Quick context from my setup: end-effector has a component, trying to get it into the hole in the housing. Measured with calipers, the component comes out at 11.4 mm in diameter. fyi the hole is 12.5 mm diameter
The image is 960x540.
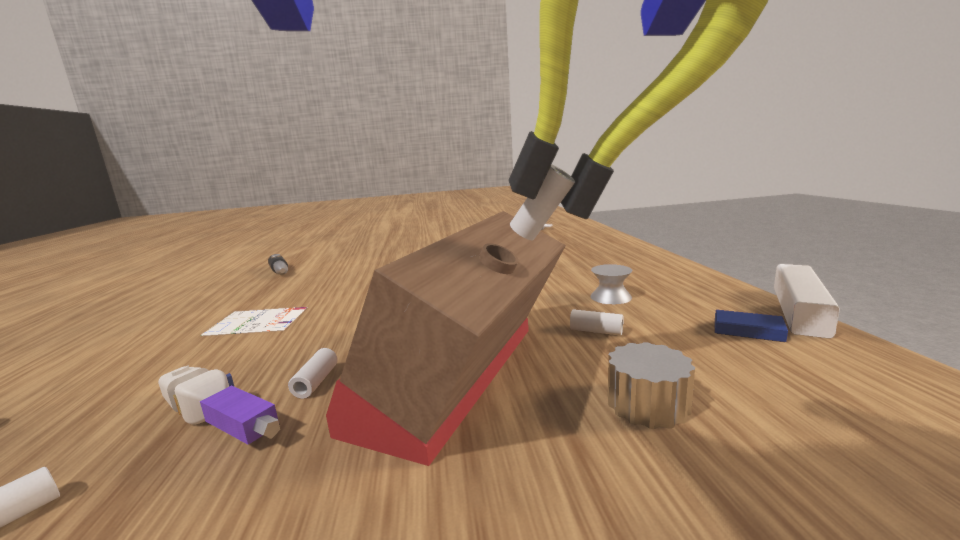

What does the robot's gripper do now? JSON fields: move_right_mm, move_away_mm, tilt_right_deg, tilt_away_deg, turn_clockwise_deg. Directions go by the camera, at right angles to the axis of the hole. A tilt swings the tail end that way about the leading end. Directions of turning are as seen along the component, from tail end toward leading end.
{"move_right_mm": -3.7, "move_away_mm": -6.3, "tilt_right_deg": -9, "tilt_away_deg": -1, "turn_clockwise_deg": 0}
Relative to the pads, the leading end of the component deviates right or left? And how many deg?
left, 9°
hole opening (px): (500, 253)
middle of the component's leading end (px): (522, 231)
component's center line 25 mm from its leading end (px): (559, 177)
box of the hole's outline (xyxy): [486, 245, 515, 262]
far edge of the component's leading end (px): (523, 227)
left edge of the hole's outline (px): (486, 246)
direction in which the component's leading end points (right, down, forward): [-0.50, 0.75, 0.43]
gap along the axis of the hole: 9.9 mm
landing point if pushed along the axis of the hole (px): (512, 252)
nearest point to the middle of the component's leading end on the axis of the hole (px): (511, 232)
